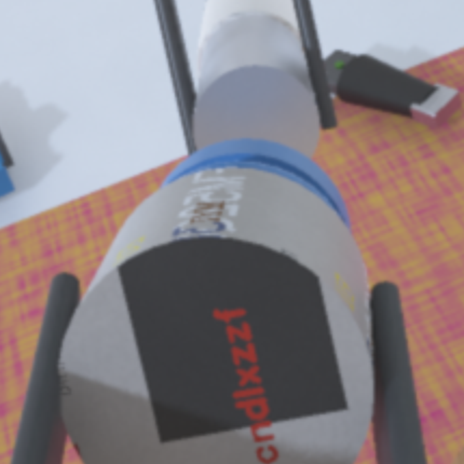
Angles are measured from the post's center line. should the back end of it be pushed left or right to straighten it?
right

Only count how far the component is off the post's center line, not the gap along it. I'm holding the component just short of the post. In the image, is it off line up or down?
down

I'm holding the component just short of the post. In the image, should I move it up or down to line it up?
up

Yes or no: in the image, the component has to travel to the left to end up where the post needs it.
No

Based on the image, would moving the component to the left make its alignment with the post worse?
Yes
